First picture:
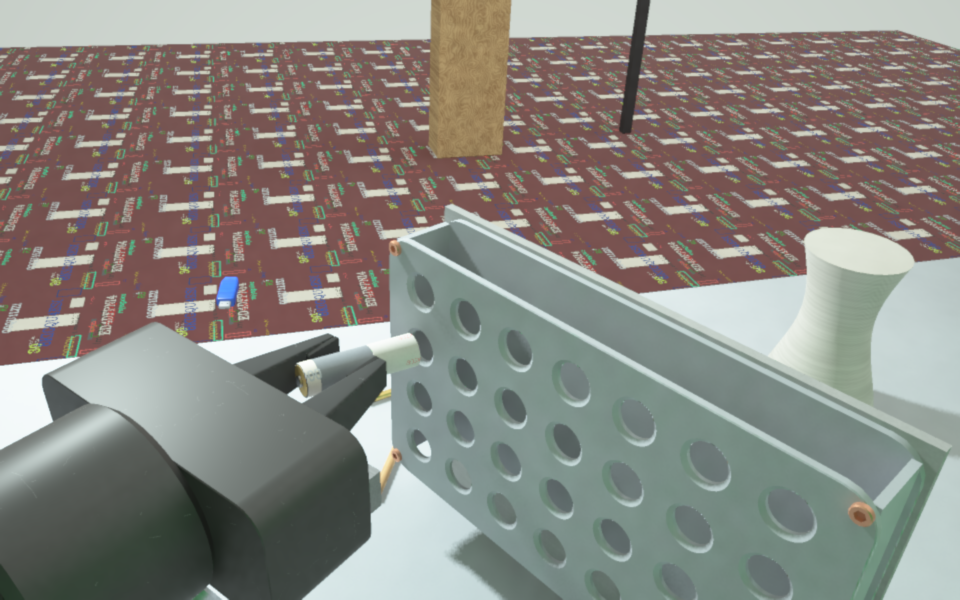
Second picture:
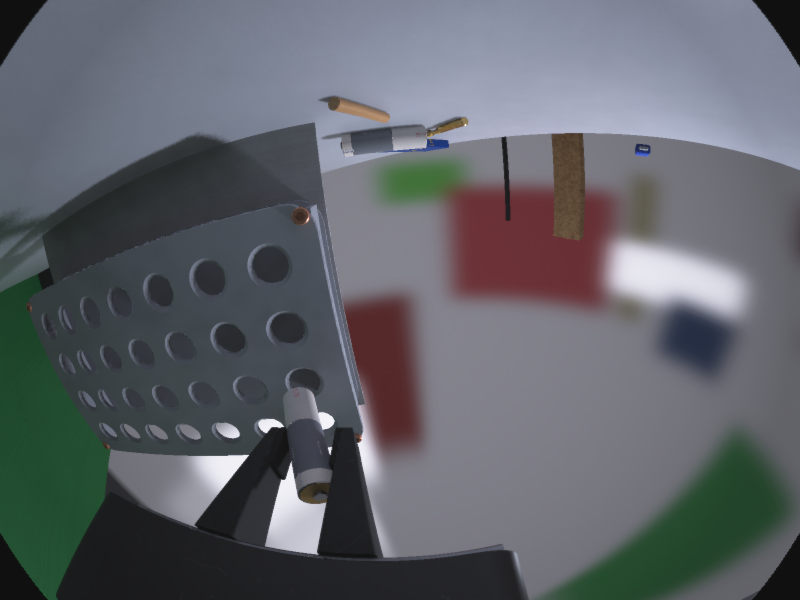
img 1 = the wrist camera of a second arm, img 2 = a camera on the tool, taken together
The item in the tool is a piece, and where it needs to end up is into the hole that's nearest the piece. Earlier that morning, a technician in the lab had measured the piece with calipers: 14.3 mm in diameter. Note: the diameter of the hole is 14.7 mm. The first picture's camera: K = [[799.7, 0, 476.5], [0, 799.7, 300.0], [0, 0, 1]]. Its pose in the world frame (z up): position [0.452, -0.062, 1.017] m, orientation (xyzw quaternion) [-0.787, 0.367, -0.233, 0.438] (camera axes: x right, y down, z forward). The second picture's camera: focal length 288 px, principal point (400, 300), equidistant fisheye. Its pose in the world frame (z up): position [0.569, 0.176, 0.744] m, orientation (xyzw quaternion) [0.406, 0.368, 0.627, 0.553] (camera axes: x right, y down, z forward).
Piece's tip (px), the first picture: (413, 349)
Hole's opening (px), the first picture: (419, 347)
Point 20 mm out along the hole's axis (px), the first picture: (383, 364)
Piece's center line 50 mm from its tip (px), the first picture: (300, 381)
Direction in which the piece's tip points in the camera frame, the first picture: [0.85, -0.22, 0.49]
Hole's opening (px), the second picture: (304, 383)
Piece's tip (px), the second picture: (298, 399)
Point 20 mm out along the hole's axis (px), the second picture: (301, 413)
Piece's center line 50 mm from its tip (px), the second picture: (319, 494)
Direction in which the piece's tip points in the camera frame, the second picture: [-0.39, -0.35, 0.85]
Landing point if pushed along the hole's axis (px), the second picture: (299, 390)
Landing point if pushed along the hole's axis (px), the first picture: (424, 344)
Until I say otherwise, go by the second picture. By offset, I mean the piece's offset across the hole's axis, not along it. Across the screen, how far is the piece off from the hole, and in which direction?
1.8 mm to the left
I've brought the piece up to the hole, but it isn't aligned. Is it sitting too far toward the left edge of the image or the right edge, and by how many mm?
The left edge, 1.8 mm
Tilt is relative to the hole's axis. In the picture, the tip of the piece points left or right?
left
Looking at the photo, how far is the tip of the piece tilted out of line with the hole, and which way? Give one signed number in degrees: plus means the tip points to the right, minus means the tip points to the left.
-11°
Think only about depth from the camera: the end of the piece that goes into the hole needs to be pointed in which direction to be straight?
Toward the camera
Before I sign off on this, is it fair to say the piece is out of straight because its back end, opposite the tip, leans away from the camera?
No
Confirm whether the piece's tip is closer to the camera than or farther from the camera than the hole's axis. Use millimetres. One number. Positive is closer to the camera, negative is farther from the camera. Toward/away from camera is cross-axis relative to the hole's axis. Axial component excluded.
-4.4
